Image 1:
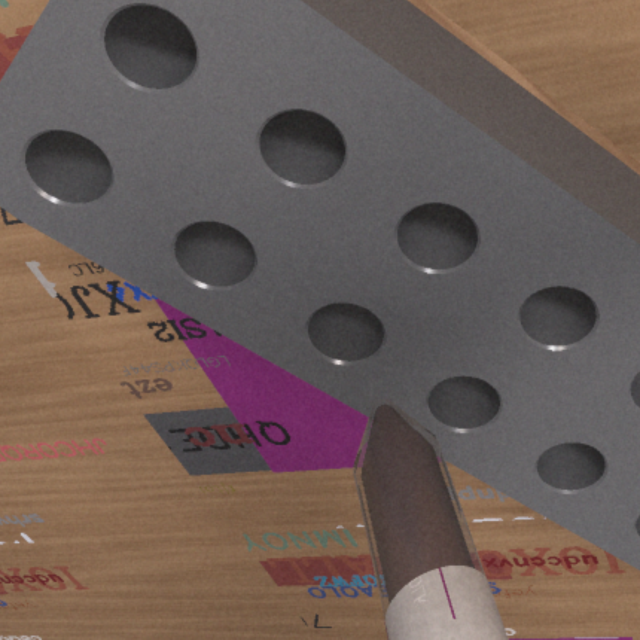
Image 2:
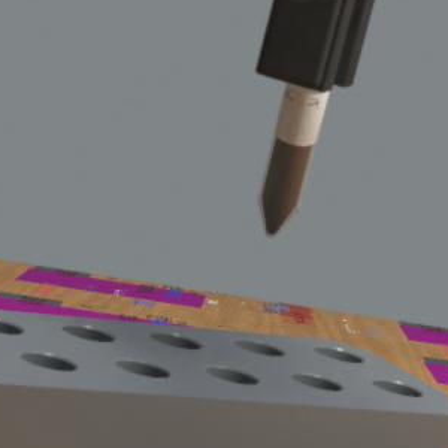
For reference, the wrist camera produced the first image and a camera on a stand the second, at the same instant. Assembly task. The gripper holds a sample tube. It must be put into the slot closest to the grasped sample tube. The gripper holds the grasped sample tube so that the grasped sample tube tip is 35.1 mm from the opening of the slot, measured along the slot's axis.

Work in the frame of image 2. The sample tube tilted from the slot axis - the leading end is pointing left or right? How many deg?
0°
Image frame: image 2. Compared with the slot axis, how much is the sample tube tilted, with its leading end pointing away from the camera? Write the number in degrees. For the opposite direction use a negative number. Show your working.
If it were straight, the sample tube would be seen about 80° from end-on
It's seen about 60° from end-on
Its rear end leans 80 - 60 = 20° closer to the camera, so its leading end points farther from the camera
Answer: 20
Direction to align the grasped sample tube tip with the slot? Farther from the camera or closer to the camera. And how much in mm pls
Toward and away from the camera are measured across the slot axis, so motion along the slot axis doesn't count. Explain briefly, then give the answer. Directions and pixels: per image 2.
Image 2: leading end at [270, 235], slot at [231, 374]
Image 1: leading end at [382, 407], slot at [437, 239]
Let g be the gap along the axis, d the offset away from image 2's camera, and s the offset to the right in image 2
s ≈ 0.7 mm
In image 2 it looks 35.1 mm out along the axis: 0.97 g + 0.23 d = 35.1
In image 1 it looks -4.1 mm across the axis (right is positive): -0.93 d - 0.36 s = -4.1
Solving: g = 35.2 mm, d = 4.1 mm
Answer: 4.1 mm closer
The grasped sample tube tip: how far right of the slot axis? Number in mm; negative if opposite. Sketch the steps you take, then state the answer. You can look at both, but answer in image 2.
Leading end at [270, 235], slot at [231, 374]
Gap along the axis ≈ 35.1 mm
Pushed straight in, it lands at [235, 371]
Its miss has a component of 2.8 px right
Scale that way ≈ 4.09 px/mm
Offset = 2.8 / 4.09 = 0.7 mm
Answer: 0.7
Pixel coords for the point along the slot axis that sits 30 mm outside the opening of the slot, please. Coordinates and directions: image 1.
[419, 375]
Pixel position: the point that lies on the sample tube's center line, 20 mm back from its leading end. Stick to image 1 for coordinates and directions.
[419, 538]
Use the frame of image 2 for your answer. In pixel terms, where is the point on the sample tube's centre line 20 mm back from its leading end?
[288, 164]
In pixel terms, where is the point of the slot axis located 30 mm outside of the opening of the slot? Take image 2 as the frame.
[261, 257]
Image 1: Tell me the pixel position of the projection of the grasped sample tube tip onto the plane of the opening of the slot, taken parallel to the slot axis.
[411, 240]
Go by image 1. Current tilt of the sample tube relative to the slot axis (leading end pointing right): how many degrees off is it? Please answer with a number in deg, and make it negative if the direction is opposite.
-18
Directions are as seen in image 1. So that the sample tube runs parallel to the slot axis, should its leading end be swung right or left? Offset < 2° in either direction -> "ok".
right
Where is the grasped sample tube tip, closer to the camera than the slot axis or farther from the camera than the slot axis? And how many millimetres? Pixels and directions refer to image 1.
1.0 mm farther
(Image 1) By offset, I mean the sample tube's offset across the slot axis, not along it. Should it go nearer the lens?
Yes
